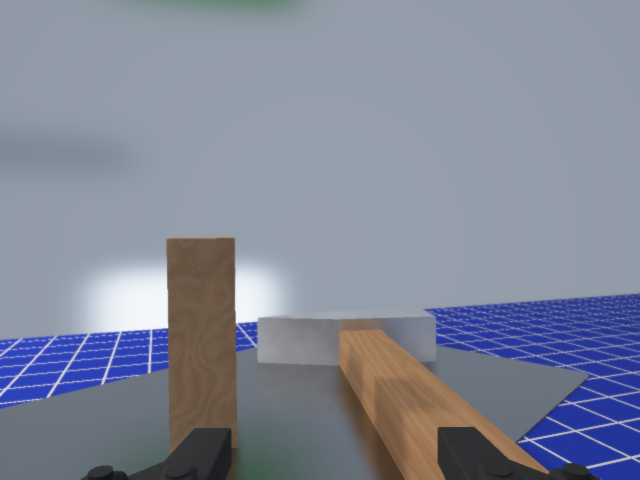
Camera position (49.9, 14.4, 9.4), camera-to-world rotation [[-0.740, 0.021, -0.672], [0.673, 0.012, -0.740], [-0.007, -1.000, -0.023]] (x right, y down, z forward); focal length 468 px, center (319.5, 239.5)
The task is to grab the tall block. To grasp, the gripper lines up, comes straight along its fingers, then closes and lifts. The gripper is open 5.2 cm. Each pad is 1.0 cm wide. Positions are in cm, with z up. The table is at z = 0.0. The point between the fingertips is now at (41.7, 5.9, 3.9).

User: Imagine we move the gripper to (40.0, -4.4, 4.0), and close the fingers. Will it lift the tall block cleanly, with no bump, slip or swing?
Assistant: Yes.

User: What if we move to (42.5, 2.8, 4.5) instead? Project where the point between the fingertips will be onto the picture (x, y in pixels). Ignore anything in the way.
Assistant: (242, 397)

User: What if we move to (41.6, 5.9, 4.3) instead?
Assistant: (339, 428)
